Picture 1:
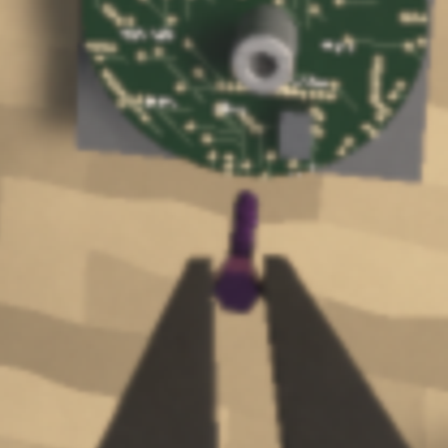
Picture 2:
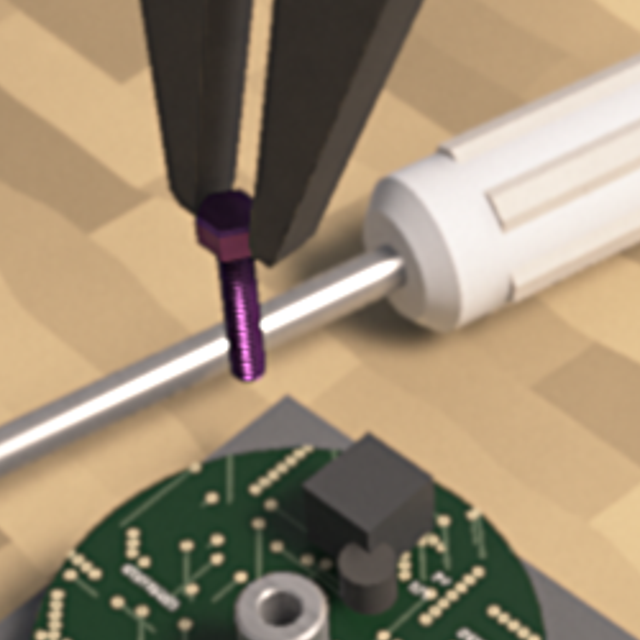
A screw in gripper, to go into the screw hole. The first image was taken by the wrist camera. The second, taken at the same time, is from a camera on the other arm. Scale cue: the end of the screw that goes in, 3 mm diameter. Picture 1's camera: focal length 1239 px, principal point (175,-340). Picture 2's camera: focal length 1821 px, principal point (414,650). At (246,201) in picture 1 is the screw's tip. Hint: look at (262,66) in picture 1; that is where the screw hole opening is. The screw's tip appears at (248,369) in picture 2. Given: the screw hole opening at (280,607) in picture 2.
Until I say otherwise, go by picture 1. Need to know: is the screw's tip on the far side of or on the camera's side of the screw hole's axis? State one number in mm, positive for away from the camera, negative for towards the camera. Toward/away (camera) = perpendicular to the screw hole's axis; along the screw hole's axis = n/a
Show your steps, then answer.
Picture 1: tip at (246,201), screw hole at (262,66)
Picture 2: tip at (248,369), screw hole at (280,607)
Let g be the gap along the axis, d the offset away from picture 1's camera, and s the offset to the right in picture 1
s ≈ 0.0 mm
In picture 1 it looks 14.7 mm out along the axis: 0.44 g + 0.9 d = 14.7
In picture 2 it looks 18.7 mm out along the axis: 0.58 g - 0.49 d - 0.65 s = 18.7
Solving: g = 32.6 mm, d = 0.4 mm
Answer: 0.4
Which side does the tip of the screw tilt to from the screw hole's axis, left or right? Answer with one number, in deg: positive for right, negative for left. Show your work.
Tip at (246,201)
10 mm back along its center line: (240,255)
If it were straight, that would be at (240,255)
The difference has a component of 0.0 px left
At about 9.58 px/mm, that's 0.0 / 9.58 = 0.0 mm
Its tail end leans asin(0.0 / 10) = 0° that way
Answer: 0
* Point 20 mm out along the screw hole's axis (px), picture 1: (254,140)
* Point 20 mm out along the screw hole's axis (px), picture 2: (264,469)
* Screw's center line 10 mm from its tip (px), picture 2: (237,276)
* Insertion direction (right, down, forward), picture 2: [0.00, 0.56, 0.83]
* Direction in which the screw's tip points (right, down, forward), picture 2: [0.00, 0.56, 0.83]
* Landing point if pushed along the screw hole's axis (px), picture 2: (276,610)
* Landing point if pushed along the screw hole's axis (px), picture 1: (261,69)
